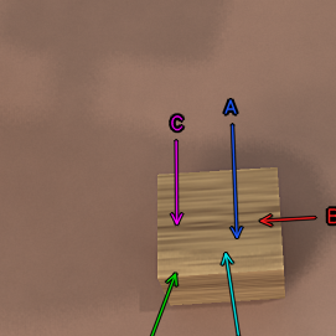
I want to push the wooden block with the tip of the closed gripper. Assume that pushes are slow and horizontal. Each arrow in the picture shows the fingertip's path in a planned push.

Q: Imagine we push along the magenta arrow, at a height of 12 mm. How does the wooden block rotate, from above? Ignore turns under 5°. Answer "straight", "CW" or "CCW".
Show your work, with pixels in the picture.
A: The push goes from [176, 140] to [176, 223].
In the picture, it goes mostly down.
The center of mass is at [222, 237]. Projected to the push's height, it's at [224, 244].
The push's line passes left of the center of mass.
Pushing down, left of the center of mass, turns it counterclockwise.
Answer: CCW
